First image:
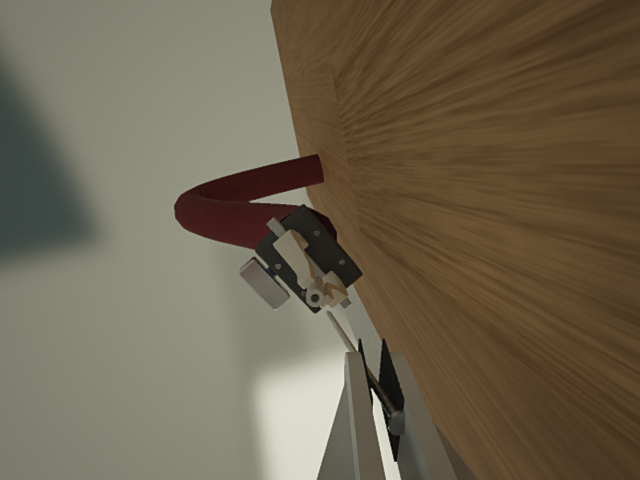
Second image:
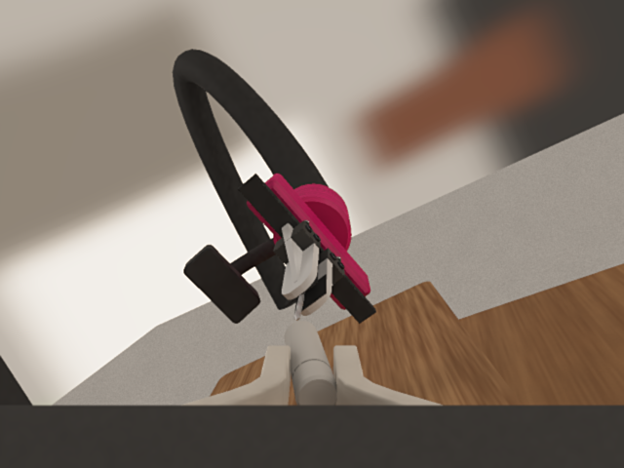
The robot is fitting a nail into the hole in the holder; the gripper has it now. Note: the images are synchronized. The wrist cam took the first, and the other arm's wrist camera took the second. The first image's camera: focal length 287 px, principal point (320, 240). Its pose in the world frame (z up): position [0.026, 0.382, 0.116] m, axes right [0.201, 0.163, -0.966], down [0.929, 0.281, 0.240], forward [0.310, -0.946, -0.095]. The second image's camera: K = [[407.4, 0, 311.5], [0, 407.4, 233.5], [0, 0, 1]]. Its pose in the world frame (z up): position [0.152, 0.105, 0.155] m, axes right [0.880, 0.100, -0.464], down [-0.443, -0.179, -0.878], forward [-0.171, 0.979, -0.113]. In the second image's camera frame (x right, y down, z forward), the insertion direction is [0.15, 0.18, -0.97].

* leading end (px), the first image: (327, 310)
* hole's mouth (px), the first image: (315, 298)
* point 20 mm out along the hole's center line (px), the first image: (314, 310)
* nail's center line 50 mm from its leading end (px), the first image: (364, 368)
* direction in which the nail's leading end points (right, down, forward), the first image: [-0.21, -0.13, 0.97]
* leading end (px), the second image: (296, 319)
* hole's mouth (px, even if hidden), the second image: (300, 335)
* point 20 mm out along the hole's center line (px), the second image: (294, 313)
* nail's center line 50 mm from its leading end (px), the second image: (301, 295)
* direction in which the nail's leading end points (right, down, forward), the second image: [-0.02, 0.04, -1.00]
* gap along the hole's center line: 30 mm
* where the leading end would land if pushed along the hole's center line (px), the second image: (306, 354)
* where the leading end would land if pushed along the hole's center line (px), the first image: (325, 293)
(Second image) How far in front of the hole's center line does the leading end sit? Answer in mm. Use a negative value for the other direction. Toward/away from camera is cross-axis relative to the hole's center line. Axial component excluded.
-7
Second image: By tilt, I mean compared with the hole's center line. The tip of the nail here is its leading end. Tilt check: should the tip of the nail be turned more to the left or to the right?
right
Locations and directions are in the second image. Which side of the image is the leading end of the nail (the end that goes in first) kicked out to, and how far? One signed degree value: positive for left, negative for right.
7°
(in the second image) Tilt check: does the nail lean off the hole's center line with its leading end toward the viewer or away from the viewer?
toward
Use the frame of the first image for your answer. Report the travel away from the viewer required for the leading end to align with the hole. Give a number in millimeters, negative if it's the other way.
3
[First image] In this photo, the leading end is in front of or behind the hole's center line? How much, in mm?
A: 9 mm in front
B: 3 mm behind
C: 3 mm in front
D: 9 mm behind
C
